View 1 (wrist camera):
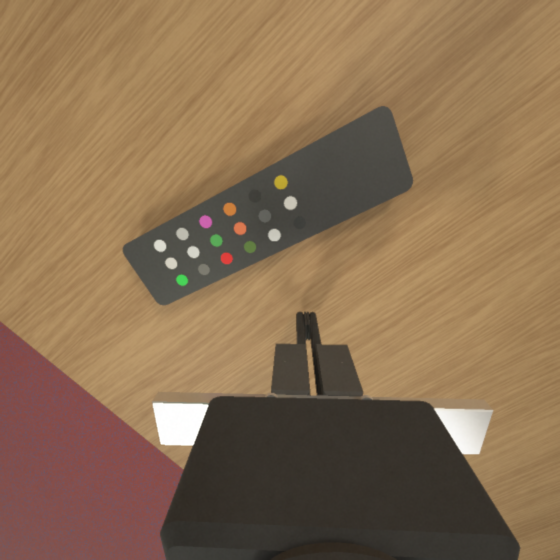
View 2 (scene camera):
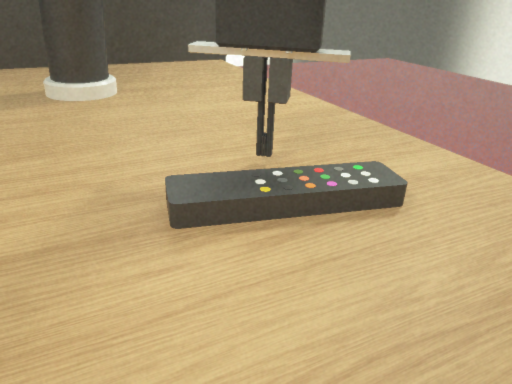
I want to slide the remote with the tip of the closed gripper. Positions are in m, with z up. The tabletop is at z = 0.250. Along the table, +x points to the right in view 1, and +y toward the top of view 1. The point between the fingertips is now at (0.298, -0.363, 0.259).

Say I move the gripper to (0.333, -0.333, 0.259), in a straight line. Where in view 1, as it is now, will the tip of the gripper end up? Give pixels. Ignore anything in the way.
(363, 278)

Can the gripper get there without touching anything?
Yes

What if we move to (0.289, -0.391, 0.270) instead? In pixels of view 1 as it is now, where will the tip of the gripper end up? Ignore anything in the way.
(291, 364)

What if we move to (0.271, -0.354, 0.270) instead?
(263, 313)

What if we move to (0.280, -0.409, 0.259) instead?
(279, 374)
